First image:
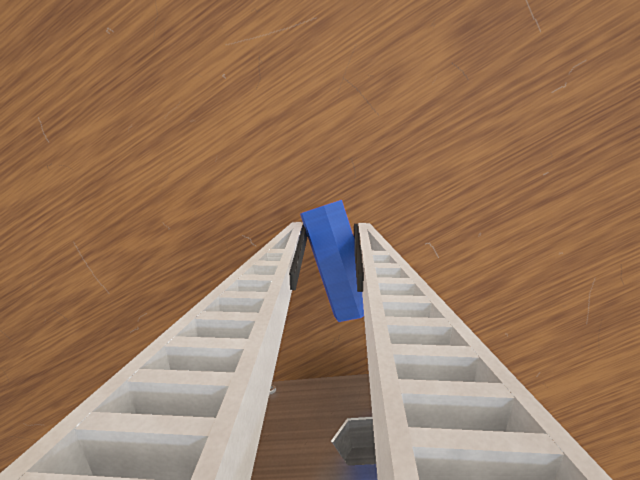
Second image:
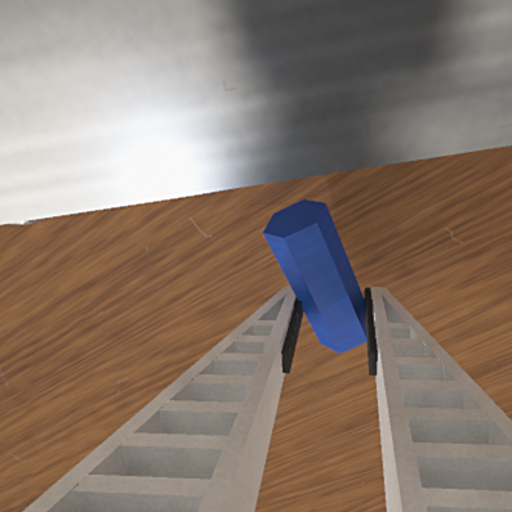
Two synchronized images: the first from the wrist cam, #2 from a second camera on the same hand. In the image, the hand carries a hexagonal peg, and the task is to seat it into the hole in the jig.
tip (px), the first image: (354,312)
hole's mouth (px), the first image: (364,439)
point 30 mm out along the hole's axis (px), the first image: (352,357)
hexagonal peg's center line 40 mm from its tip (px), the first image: (321,211)
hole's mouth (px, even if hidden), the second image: (250,112)
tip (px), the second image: (294,217)
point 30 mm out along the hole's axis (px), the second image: (287,276)
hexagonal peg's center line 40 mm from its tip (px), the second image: (344,328)
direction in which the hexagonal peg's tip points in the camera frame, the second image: [-0.35, -0.72, -0.60]
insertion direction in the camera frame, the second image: [-0.17, -0.85, -0.50]
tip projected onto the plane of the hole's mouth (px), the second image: (268,92)
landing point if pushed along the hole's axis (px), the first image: (363,377)
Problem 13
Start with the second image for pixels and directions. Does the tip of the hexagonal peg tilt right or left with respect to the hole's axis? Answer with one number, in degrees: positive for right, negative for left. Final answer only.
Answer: -12
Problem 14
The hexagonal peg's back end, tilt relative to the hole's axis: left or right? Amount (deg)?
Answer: right, 12°
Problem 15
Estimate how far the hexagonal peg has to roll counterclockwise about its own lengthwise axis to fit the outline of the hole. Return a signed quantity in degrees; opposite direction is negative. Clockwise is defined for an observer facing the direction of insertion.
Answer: 15
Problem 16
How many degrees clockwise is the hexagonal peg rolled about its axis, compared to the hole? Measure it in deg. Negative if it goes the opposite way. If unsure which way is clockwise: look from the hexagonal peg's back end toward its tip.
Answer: 15
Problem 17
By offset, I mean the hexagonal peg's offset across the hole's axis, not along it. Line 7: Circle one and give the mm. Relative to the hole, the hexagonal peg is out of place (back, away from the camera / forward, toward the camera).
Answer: Back, away from the camera, 29.9 mm
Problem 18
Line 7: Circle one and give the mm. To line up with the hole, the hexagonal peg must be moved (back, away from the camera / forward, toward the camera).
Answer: Forward, toward the camera, 29.9 mm
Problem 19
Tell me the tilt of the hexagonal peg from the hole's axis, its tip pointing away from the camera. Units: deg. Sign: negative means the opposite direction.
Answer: -8
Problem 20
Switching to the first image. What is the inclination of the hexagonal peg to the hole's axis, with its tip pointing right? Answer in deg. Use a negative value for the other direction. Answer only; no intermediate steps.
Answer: 10
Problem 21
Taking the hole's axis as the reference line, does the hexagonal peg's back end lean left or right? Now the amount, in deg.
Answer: left, 10°
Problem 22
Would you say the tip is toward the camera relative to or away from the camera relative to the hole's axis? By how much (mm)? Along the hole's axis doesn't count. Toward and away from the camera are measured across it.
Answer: away, 30.1 mm
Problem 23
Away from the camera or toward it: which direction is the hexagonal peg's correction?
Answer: Toward the camera.
